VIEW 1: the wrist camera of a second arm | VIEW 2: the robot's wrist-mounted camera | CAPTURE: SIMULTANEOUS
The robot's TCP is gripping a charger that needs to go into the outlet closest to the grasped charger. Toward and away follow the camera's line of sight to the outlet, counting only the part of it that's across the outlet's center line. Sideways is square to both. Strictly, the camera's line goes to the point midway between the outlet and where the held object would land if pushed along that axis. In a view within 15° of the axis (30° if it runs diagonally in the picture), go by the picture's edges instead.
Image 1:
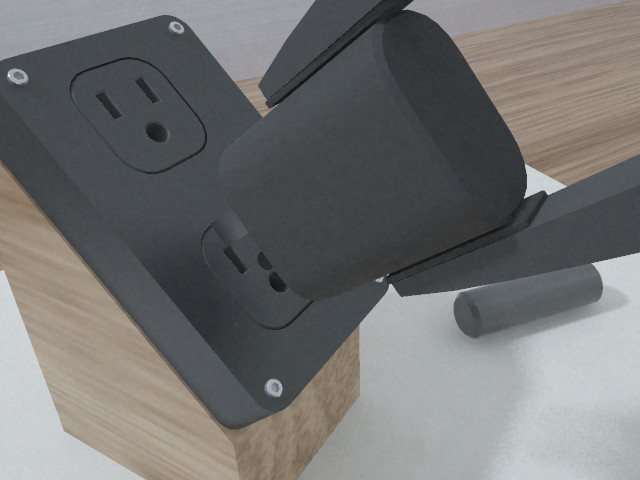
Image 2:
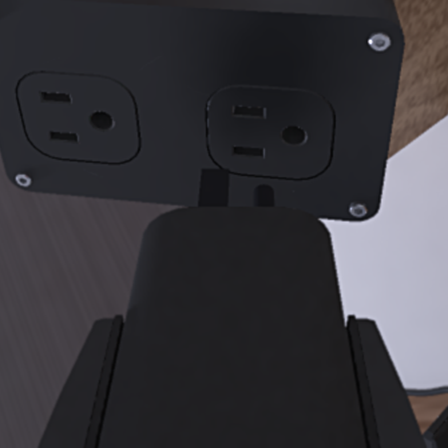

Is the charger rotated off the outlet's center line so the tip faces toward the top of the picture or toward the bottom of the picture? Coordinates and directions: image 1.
Up
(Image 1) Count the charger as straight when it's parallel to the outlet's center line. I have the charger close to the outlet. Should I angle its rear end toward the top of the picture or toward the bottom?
Top
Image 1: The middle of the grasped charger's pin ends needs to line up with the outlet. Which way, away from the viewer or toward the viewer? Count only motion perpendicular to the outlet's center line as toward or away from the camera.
Away
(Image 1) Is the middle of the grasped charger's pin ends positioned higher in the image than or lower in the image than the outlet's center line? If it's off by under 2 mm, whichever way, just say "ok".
Higher
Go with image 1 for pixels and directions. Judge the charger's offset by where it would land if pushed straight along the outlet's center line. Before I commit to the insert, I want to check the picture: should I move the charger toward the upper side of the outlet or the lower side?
Move it toward the lower side in the picture.
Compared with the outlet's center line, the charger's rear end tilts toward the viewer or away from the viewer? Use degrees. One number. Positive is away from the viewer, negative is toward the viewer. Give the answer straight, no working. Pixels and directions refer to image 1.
0
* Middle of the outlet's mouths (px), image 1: (264, 263)
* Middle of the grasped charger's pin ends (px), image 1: (250, 240)
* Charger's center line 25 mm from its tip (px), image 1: (319, 197)
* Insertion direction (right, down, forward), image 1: [-0.57, 0.43, 0.70]
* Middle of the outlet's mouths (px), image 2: (269, 134)
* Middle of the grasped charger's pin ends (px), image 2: (238, 190)
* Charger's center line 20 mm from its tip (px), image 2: (236, 270)
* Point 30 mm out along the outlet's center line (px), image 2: (257, 244)
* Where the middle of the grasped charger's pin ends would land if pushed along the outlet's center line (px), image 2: (243, 156)
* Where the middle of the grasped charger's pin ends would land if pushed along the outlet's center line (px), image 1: (229, 258)
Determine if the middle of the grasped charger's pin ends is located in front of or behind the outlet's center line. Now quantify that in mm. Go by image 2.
8.5 mm behind
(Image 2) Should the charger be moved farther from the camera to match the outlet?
No
